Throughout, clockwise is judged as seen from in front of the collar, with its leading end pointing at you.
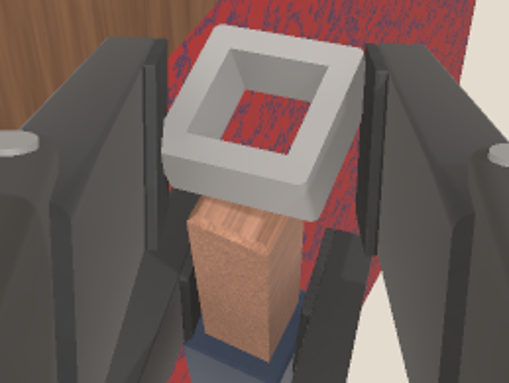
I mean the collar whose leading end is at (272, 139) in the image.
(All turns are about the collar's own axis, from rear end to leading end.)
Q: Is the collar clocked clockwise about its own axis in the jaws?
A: No

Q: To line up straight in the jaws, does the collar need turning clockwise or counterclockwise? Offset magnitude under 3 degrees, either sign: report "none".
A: Clockwise
